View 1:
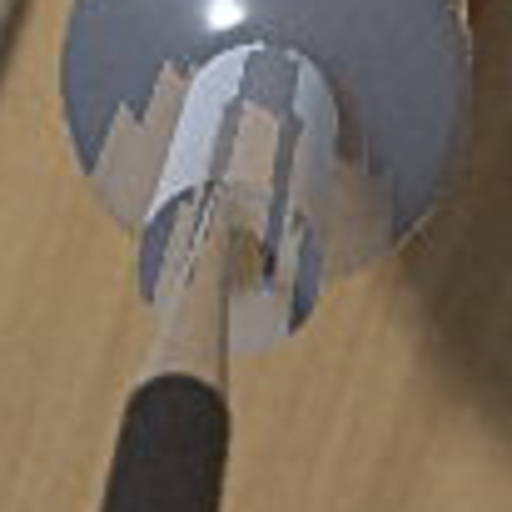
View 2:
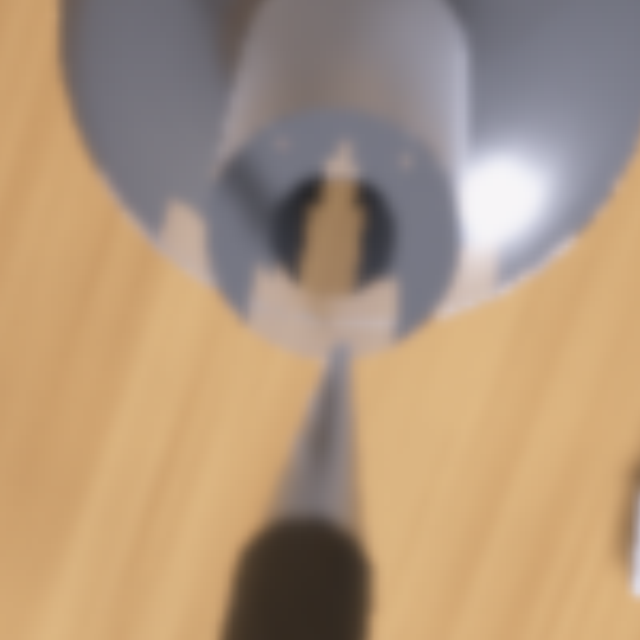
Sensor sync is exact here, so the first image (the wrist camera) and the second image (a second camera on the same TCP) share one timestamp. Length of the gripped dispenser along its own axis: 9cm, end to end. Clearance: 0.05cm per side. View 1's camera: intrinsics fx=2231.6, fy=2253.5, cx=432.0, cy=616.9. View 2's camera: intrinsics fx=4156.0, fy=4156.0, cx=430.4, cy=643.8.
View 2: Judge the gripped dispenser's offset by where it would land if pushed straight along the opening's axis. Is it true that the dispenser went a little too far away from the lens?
Yes
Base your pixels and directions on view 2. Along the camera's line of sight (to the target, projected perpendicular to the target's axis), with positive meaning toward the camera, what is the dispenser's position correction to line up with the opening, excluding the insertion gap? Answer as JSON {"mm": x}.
{"mm": 6}
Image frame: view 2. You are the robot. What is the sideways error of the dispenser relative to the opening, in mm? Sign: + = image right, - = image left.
+1 mm
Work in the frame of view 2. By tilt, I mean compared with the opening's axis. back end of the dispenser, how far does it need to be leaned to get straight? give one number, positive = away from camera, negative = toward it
+2°
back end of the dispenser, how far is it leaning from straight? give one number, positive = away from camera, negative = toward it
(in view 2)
-2°
